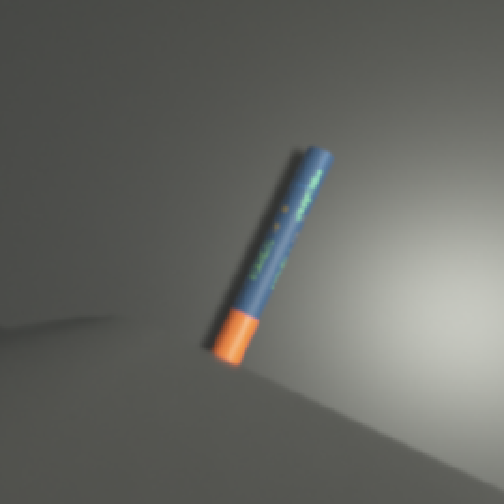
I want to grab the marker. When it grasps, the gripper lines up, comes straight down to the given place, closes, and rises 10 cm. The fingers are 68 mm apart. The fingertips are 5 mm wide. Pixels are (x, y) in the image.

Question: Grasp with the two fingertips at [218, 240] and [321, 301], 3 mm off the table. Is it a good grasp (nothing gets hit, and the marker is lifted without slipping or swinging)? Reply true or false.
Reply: true
